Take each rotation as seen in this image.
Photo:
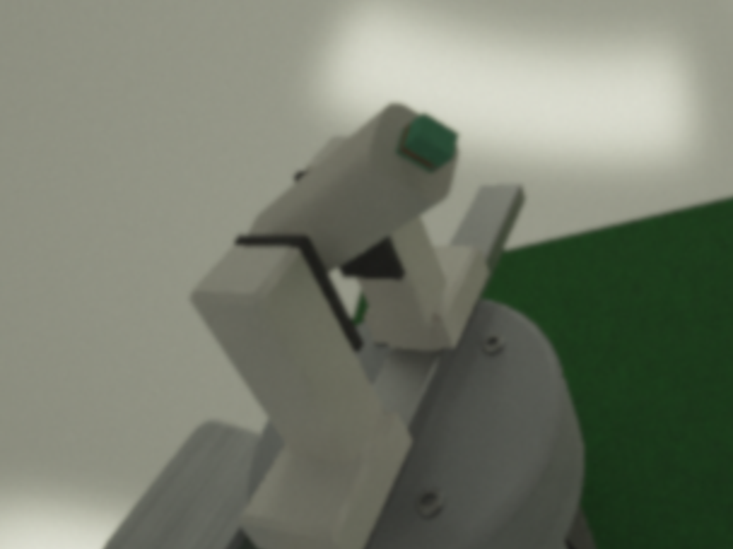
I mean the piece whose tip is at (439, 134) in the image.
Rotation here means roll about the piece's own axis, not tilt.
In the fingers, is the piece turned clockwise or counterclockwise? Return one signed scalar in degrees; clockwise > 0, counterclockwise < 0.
-17
